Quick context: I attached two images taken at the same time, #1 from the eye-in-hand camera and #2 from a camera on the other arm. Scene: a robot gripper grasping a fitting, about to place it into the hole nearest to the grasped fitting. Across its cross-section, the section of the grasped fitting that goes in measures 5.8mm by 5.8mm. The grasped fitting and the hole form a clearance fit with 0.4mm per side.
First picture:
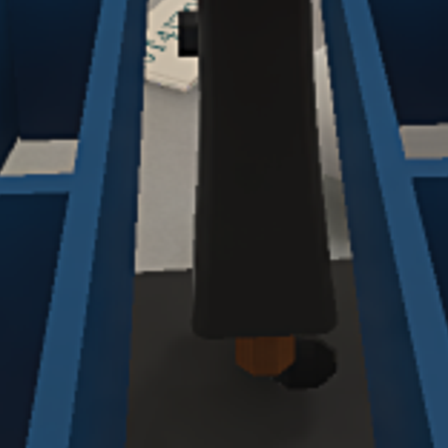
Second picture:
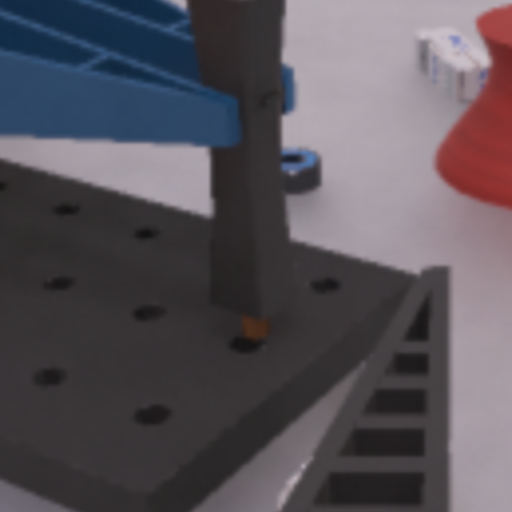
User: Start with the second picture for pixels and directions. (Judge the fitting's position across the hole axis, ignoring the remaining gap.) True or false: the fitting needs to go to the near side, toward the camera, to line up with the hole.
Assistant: True
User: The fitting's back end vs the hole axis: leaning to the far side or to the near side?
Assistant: Near side
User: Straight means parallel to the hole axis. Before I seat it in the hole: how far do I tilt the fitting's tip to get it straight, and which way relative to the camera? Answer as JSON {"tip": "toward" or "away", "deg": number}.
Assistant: {"tip": "toward", "deg": 2}
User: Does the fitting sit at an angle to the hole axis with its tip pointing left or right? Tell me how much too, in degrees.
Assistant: 1° left
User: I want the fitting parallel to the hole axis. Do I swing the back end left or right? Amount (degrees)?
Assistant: 1° left
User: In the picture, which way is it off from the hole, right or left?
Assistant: right
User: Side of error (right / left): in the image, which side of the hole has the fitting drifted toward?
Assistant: Right
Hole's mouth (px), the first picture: [302, 362]
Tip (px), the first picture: [264, 355]
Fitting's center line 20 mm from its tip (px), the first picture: [259, 188]
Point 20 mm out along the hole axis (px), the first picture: [293, 200]
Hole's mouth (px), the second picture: [246, 343]
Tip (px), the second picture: [256, 331]
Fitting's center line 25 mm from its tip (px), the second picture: [250, 228]
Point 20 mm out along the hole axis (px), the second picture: [239, 260]
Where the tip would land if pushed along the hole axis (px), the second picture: [256, 335]
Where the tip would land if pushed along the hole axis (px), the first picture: [265, 364]
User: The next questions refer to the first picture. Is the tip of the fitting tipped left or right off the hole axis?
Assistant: Left
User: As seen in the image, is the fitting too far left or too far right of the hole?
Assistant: Too far left
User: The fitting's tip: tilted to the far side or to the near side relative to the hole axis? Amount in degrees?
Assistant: 2° to the near side
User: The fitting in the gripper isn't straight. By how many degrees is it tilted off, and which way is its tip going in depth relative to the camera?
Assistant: 2°, tip toward the camera
